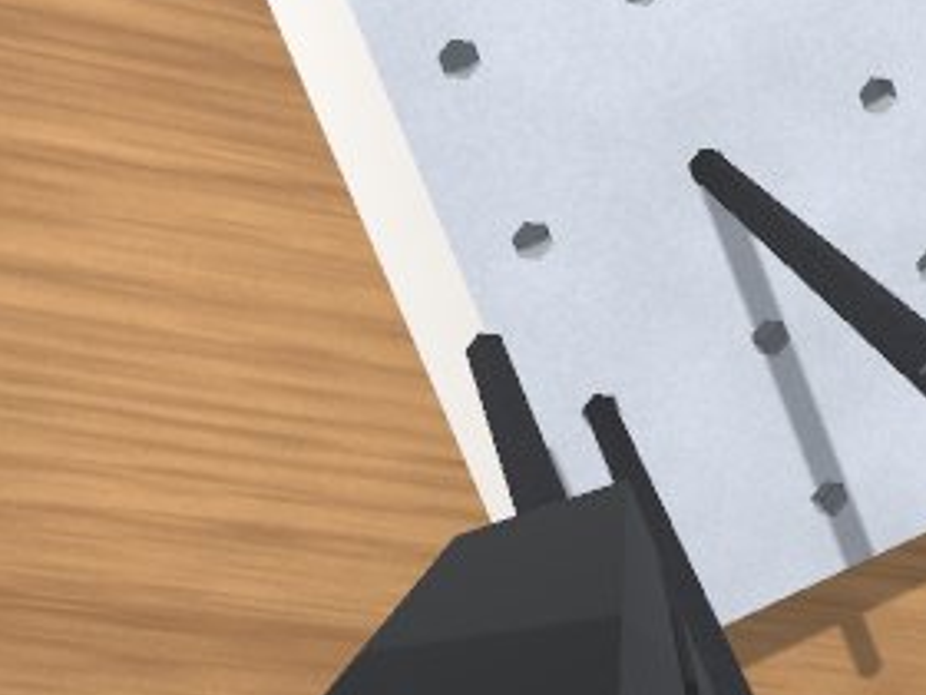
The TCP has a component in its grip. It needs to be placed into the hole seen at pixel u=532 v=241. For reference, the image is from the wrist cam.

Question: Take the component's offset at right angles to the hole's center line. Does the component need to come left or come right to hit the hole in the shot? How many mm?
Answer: Right, 7.9 mm
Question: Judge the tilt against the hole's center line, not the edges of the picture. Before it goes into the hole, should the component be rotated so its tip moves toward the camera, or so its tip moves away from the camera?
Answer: It should be rotated so its tip moves toward the camera.
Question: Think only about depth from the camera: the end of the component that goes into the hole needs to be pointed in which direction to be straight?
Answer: Toward the camera
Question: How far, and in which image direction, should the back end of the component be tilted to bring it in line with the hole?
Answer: 2° to the left
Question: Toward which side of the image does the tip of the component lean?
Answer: Left
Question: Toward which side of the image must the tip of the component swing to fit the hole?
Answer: Right
